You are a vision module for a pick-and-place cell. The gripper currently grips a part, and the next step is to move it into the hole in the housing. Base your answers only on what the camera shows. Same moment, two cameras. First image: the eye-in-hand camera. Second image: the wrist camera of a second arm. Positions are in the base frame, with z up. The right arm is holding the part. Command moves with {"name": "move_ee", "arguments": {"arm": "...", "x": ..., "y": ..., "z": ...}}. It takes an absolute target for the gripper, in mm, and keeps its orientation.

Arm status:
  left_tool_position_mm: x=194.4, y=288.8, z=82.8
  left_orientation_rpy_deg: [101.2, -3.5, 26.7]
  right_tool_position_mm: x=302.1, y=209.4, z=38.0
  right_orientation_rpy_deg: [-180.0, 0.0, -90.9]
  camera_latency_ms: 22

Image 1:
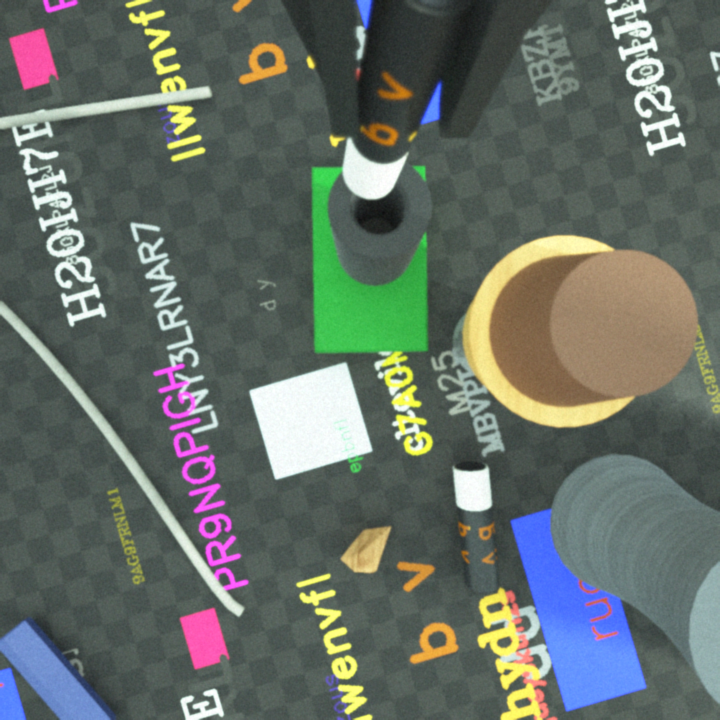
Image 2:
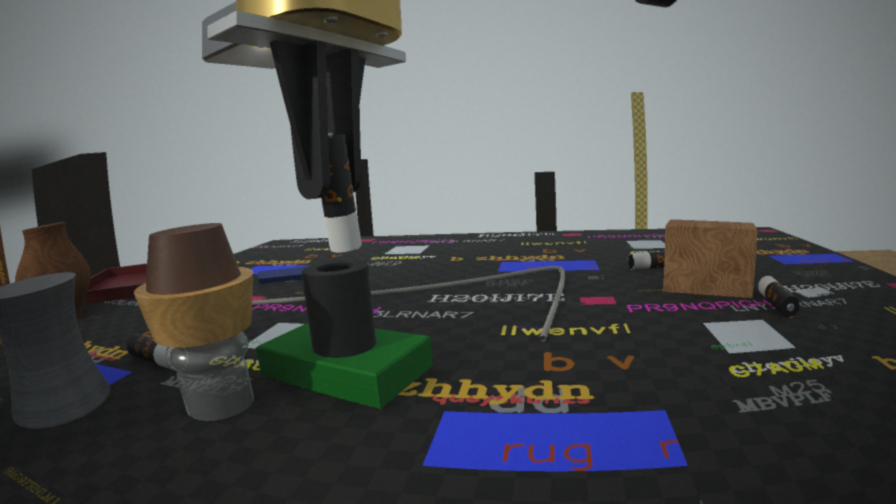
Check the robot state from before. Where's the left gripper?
x=194.4, y=288.8, z=82.8
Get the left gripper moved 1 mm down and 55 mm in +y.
{"name": "move_ee", "arguments": {"arm": "left", "x": 194.4, "y": 343.8, "z": 81.8}}
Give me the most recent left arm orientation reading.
[101.2, -3.5, 26.7]
